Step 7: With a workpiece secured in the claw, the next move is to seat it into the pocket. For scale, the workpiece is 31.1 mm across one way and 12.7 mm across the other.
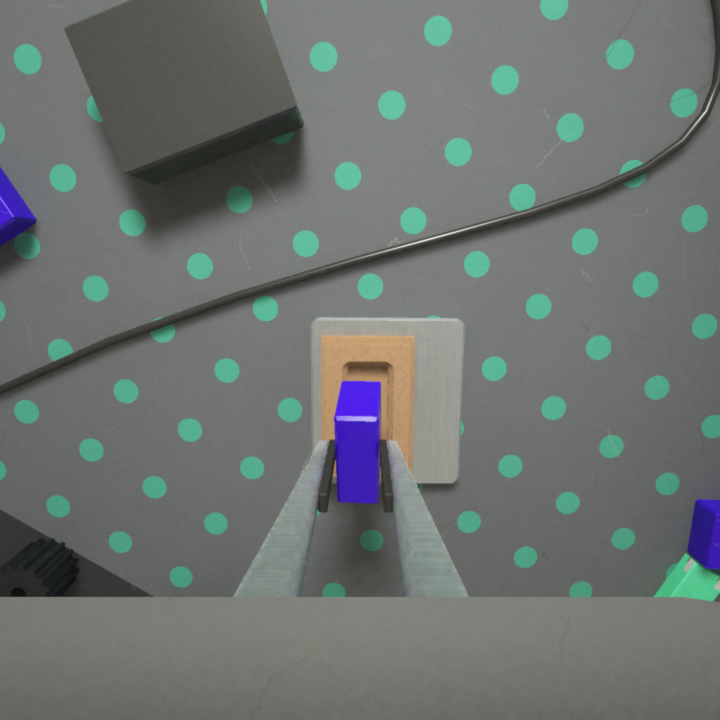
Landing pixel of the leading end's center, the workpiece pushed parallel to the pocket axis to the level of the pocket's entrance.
(362, 413)

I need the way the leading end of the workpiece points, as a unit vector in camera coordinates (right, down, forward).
[0.06, -0.43, 0.90]

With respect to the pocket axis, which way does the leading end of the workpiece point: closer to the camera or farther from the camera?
Closer

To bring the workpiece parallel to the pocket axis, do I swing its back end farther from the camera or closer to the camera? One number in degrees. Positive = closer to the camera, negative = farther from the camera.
15.4

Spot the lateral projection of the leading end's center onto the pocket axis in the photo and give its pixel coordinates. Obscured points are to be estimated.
(367, 420)

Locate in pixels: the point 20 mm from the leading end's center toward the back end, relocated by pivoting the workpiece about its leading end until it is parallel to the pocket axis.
(361, 440)

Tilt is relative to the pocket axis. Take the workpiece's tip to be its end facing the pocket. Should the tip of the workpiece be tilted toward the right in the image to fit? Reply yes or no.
no

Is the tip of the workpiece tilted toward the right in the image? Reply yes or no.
yes

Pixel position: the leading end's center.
(361, 421)

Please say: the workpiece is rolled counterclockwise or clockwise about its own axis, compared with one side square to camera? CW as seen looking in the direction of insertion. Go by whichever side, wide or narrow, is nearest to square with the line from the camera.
Counterclockwise

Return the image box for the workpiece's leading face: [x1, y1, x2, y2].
[344, 381, 378, 458]

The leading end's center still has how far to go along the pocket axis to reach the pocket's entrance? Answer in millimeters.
9 mm

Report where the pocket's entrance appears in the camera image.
(367, 412)

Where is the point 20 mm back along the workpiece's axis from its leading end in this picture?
(357, 457)
